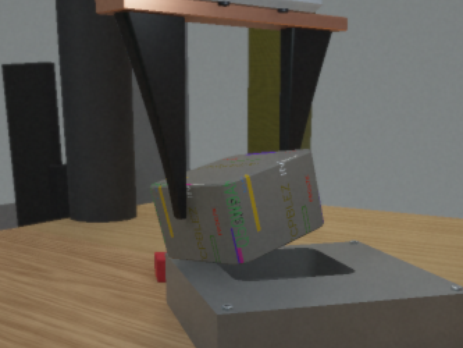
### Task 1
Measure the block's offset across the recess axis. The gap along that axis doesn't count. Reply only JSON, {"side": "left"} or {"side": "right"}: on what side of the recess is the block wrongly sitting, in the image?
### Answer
{"side": "left"}

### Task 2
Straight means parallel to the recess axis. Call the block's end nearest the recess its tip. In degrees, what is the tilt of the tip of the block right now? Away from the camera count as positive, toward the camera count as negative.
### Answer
+3.7°

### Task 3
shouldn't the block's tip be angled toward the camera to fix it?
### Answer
yes

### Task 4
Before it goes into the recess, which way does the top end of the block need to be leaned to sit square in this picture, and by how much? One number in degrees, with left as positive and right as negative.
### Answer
-12.5°

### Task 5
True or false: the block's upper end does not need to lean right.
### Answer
false
